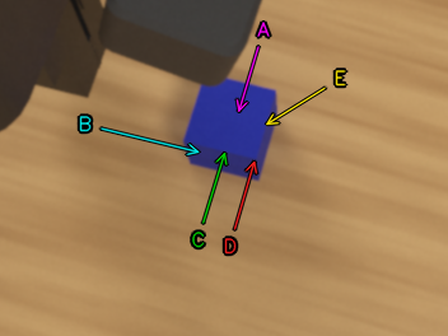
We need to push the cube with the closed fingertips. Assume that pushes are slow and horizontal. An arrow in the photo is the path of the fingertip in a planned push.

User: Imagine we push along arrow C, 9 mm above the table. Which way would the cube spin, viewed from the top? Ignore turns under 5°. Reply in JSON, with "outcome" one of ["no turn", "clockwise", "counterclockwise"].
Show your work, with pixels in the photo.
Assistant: The push goes from (203, 223) to (224, 153).
In the photo, it goes mostly up.
The center of mass is at (232, 127).
The push's line passes through the center of mass.
Pushing up, through the center of mass, slides it with almost no turn.
Answer: {"outcome": "no turn"}
